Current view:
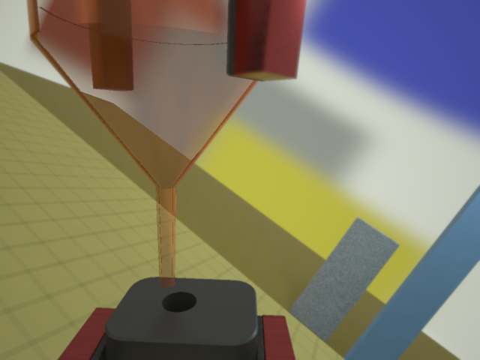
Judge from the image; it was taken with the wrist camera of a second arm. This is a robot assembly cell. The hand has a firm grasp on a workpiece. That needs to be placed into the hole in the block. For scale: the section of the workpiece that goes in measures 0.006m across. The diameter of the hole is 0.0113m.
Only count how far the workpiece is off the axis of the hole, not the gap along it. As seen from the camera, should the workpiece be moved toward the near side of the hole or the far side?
near

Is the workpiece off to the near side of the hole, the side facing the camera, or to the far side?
far

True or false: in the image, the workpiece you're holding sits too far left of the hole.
True

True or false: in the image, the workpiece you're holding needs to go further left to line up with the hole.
False

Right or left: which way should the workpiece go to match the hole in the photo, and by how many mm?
Right, 4 mm
